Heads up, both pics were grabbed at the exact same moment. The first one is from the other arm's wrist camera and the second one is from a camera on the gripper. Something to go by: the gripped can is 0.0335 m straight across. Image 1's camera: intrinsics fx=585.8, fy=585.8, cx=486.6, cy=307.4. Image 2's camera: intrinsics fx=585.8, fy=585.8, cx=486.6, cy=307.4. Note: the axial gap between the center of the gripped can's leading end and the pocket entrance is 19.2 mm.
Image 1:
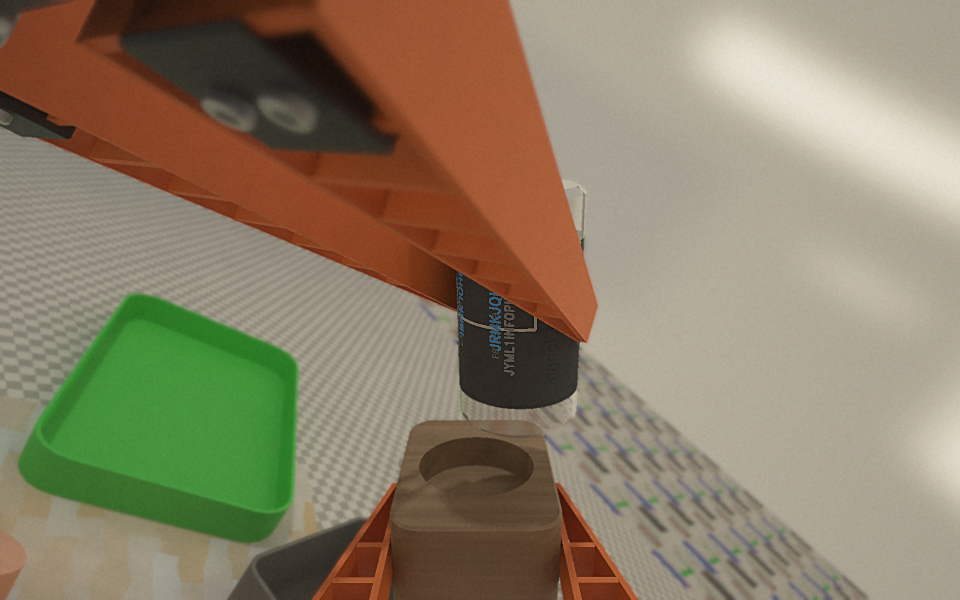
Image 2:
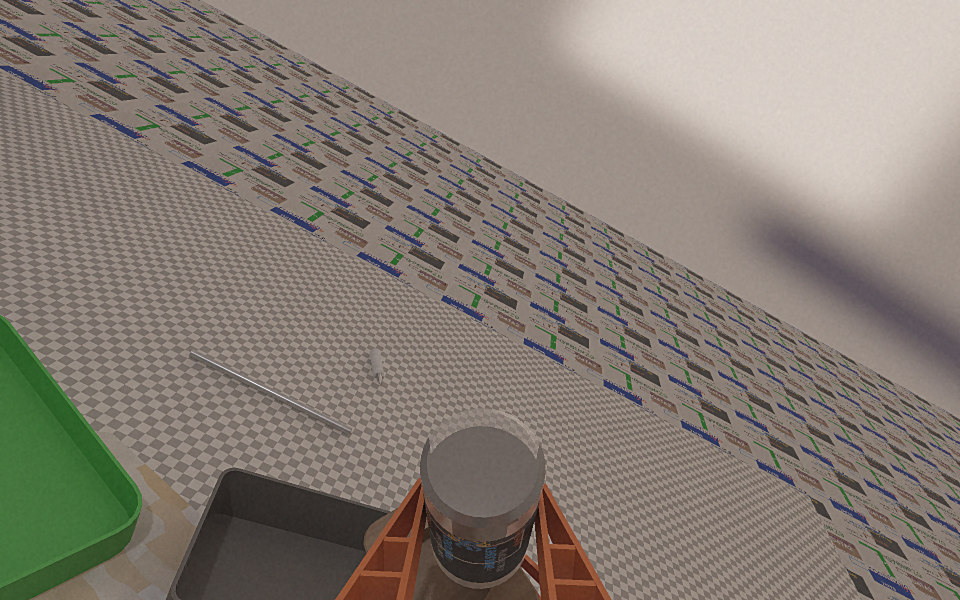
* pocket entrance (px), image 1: (476, 464)
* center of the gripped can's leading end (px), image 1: (517, 411)
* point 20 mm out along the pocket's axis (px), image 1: (476, 403)
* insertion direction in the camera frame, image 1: [-0.01, 0.97, 0.26]
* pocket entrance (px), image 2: (447, 567)
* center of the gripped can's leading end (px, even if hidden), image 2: (479, 538)
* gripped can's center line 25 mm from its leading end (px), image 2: (480, 513)
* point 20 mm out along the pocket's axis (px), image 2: (445, 547)
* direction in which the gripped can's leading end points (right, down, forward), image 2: [-0.02, 0.62, 0.78]
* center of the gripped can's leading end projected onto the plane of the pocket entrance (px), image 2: (480, 558)
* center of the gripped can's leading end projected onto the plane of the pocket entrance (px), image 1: (516, 470)
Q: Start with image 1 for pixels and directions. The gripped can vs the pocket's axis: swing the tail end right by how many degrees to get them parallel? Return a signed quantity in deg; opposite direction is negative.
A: 1
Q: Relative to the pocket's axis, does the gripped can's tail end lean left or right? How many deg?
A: 1° left
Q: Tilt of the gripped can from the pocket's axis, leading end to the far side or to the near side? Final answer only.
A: far side
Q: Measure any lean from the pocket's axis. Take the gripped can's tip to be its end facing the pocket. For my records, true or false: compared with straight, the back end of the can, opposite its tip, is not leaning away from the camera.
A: True
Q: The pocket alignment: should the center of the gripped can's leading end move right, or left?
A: left
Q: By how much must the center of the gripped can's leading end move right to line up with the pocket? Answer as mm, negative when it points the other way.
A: -12
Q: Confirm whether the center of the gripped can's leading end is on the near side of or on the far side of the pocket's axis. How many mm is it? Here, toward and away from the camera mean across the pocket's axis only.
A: 3 mm to the near side
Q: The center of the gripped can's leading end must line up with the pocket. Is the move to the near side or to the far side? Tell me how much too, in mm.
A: 3 mm to the far side
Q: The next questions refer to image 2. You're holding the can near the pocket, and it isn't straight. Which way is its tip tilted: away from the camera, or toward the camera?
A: away
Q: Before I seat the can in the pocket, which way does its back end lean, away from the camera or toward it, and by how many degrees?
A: Toward the camera, by 4 degrees.
